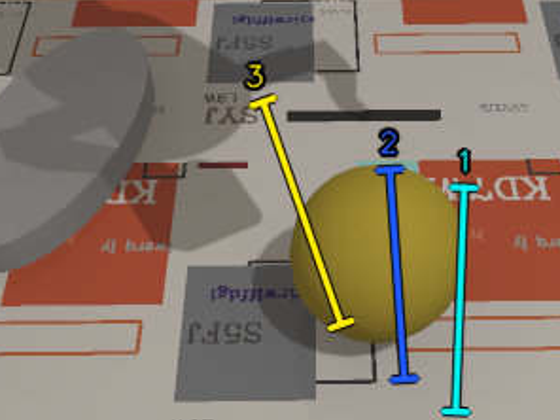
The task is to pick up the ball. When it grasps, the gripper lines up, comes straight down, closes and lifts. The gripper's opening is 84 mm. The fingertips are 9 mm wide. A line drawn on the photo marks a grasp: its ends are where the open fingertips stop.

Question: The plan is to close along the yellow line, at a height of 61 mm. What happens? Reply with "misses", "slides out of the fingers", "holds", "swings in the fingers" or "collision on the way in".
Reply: misses
